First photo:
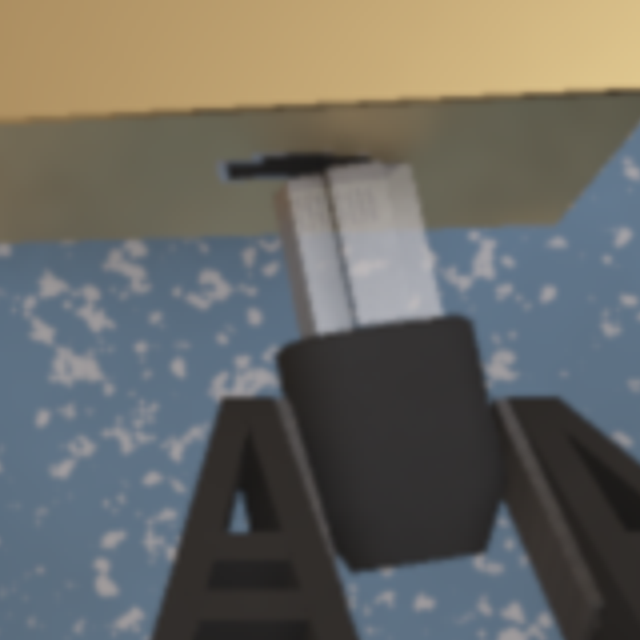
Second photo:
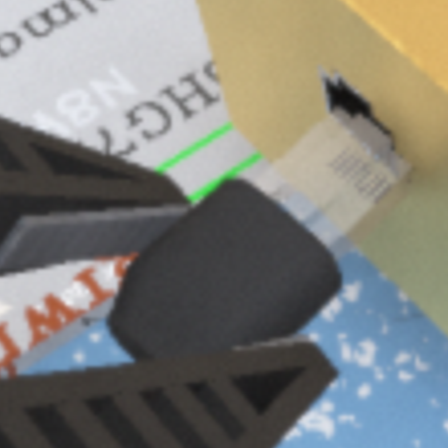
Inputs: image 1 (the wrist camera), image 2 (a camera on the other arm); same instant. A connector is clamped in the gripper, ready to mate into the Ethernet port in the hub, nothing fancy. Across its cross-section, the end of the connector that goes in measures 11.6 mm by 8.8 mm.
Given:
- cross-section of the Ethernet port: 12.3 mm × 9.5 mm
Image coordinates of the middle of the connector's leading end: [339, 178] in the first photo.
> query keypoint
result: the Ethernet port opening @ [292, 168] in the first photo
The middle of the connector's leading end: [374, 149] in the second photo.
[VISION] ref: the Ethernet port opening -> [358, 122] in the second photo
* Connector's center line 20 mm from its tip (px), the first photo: [381, 385]
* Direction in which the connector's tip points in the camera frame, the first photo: [-0.15, -0.97, 0.19]
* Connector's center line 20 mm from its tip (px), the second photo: [254, 261]
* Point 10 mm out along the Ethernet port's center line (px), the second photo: [291, 167]
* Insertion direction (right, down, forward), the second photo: [0.74, -0.57, 0.36]
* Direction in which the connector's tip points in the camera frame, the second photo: [0.62, -0.66, 0.41]
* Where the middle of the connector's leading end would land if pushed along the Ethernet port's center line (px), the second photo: [381, 144]
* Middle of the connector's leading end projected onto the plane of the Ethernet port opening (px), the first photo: [339, 167]

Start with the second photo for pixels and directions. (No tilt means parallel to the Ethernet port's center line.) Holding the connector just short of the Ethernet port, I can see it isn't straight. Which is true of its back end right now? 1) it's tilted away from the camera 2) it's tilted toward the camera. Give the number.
2

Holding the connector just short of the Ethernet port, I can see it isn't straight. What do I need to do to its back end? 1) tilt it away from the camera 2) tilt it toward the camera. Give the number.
1

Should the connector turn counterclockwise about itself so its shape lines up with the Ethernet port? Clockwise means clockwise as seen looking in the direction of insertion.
Yes

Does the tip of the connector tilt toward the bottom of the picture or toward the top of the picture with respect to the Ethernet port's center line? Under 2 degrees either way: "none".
Up

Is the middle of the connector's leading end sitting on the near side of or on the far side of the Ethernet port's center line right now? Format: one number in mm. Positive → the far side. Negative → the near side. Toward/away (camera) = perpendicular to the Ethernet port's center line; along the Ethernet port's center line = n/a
-2.3

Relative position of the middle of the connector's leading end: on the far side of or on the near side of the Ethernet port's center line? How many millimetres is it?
2.3 mm to the near side
